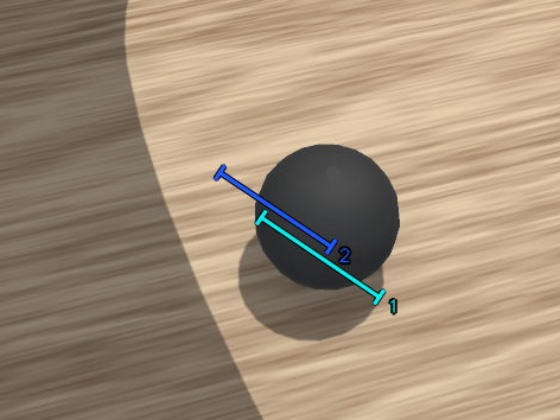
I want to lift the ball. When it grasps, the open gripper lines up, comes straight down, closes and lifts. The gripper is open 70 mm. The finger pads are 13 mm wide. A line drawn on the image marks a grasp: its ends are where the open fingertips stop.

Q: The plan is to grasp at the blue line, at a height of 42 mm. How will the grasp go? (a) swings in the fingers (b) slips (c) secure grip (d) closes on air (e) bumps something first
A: e
